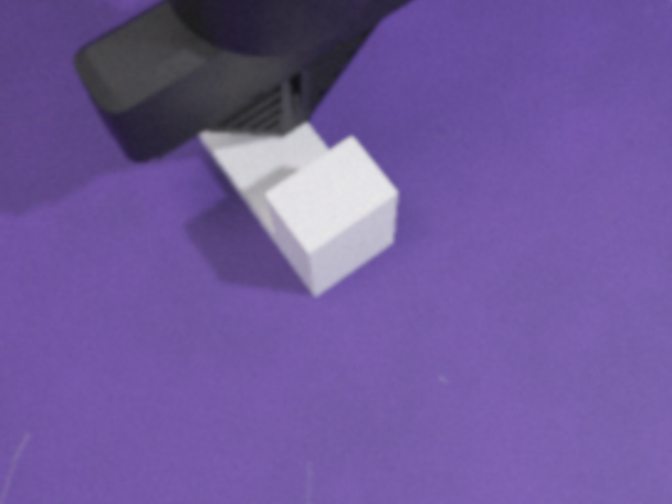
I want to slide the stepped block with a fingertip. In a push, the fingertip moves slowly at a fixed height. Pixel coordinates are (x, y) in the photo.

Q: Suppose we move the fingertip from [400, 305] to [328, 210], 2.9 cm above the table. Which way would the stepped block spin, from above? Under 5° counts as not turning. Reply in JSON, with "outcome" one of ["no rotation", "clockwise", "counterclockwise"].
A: {"outcome": "no rotation"}
